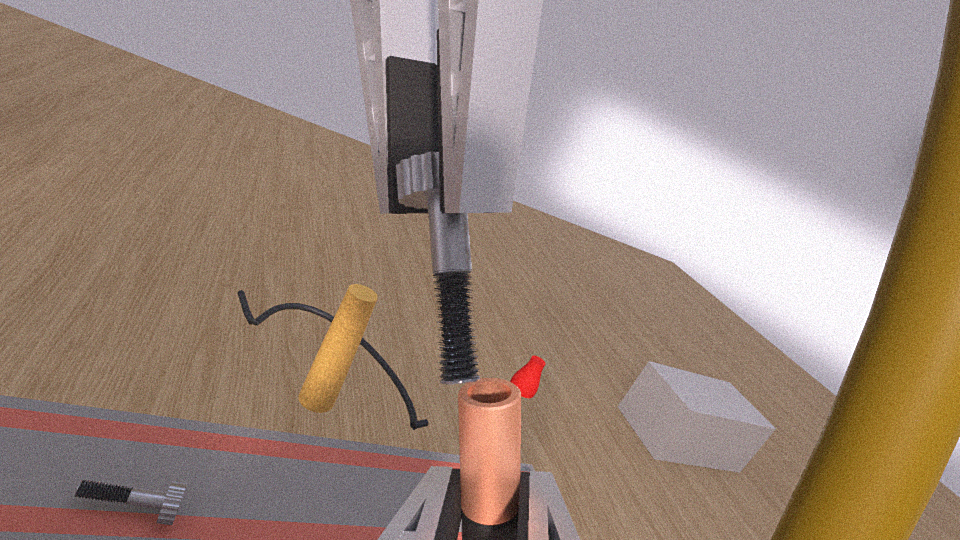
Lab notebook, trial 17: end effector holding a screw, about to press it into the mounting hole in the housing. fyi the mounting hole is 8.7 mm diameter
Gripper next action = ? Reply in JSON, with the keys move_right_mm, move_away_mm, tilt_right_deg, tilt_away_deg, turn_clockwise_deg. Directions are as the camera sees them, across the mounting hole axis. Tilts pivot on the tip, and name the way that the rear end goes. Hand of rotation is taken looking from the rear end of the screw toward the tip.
{"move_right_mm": 5.7, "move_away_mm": 1.9, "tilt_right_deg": 3, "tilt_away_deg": -21, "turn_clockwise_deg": 0}
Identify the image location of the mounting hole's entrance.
[489, 391]
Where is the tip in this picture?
[460, 381]
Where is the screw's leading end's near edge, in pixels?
[459, 384]
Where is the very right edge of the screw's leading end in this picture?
[479, 379]
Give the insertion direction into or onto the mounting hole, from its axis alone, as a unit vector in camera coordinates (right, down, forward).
[0.01, 0.96, 0.27]
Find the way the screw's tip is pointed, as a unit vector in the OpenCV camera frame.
[0.08, 0.99, -0.10]
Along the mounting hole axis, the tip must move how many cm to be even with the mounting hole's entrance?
0.34 cm
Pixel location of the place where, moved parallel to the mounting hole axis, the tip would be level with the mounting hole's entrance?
[460, 397]
